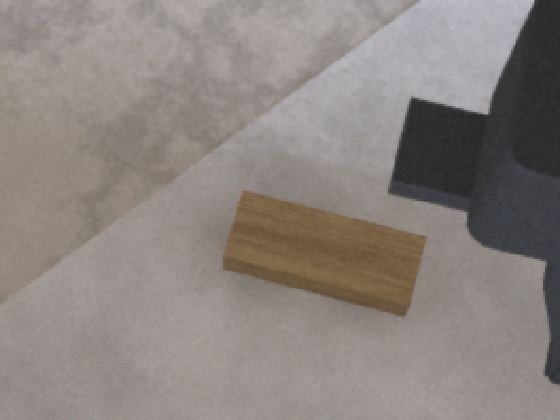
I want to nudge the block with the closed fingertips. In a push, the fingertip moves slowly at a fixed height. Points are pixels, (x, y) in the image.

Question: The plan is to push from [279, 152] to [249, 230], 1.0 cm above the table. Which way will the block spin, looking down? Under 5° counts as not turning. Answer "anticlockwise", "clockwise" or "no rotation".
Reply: anticlockwise
